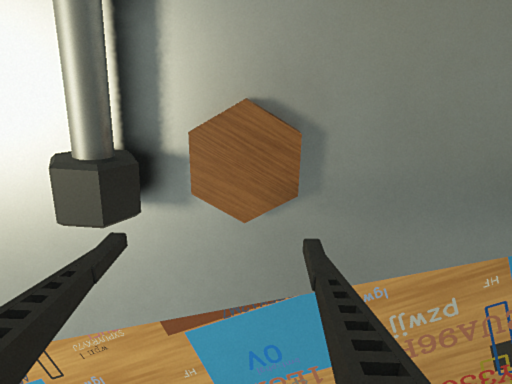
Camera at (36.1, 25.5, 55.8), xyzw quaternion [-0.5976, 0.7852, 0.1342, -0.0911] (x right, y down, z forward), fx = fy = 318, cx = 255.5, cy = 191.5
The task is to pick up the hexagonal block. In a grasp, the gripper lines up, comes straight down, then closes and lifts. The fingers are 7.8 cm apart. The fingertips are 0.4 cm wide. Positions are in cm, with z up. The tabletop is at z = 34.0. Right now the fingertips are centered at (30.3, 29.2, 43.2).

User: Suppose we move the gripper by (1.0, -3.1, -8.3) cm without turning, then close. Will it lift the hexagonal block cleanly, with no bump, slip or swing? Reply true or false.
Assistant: false

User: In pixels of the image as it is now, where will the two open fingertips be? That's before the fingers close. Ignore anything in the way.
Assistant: (213, 159) and (329, 163)

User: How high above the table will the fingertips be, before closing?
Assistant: 0.9 cm

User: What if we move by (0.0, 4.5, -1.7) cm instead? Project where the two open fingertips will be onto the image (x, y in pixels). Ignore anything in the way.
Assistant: (59, 244) and (211, 249)

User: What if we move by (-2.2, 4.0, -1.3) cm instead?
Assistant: (83, 283) and (233, 288)

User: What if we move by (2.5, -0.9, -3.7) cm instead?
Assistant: (151, 162) and (299, 167)

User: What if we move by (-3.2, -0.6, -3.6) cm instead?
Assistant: (182, 256) and (317, 261)

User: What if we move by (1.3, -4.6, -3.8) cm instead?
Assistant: (226, 164) and (373, 169)

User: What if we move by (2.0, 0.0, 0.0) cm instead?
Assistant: (108, 198) and (292, 204)

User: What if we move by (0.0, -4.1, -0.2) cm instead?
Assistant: (214, 215) and (392, 221)

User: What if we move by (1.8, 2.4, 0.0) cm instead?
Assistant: (60, 215) and (239, 221)
